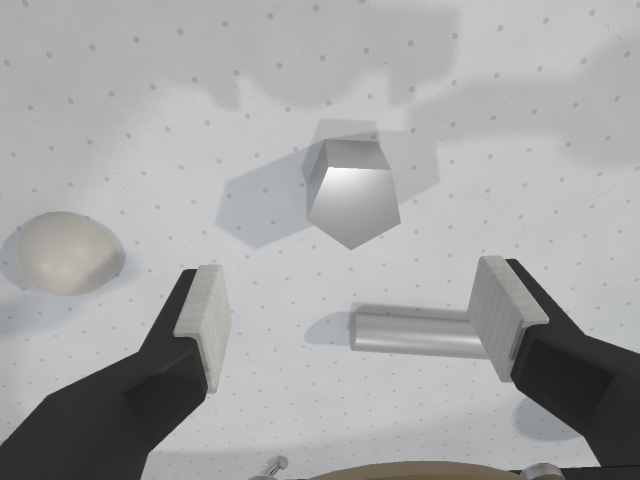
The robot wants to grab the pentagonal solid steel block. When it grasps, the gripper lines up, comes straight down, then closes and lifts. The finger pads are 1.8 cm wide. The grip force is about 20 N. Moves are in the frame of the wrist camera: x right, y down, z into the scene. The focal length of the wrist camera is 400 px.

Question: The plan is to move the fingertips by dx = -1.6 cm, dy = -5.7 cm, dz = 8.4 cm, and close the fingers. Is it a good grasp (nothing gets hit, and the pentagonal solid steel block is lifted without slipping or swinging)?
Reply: No.

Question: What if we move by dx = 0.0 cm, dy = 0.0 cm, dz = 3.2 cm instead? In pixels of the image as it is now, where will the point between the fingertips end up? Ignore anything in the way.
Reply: (343, 278)

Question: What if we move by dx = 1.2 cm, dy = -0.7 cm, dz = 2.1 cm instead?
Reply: (382, 261)

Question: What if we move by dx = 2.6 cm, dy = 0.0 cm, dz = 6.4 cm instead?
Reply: (398, 271)

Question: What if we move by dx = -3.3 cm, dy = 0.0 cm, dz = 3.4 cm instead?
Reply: (251, 278)
